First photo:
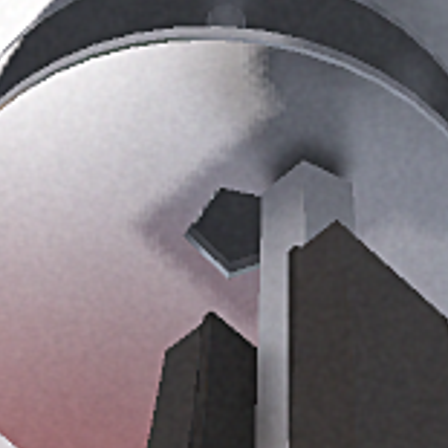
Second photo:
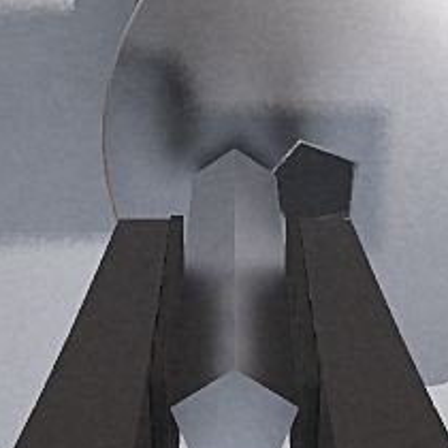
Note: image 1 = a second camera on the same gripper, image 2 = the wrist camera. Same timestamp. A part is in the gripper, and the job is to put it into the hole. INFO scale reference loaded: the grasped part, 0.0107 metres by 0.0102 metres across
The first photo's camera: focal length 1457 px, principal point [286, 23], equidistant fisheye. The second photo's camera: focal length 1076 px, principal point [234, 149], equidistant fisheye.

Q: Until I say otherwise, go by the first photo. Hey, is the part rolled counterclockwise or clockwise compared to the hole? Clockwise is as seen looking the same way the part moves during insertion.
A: clockwise
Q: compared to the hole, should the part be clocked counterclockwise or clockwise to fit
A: counterclockwise
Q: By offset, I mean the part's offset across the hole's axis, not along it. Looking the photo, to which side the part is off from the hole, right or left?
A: Right
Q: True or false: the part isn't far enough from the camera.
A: True
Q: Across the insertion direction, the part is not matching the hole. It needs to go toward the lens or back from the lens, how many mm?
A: Back from the lens, 6.3 mm.
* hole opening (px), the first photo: [241, 232]
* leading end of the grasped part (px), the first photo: [308, 200]
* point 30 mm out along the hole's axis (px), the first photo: [234, 390]
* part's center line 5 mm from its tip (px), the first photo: [309, 223]
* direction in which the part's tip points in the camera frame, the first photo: [0.00, -0.43, 0.90]
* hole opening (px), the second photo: [312, 189]
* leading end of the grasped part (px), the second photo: [234, 189]
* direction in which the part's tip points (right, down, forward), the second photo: [0.00, -0.34, 0.94]
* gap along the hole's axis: 2.5 mm
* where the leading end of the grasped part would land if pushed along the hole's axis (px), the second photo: [234, 181]
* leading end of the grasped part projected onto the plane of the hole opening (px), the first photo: [308, 189]
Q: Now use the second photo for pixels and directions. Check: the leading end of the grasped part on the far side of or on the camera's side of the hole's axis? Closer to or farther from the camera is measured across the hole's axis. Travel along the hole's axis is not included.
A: camera's side
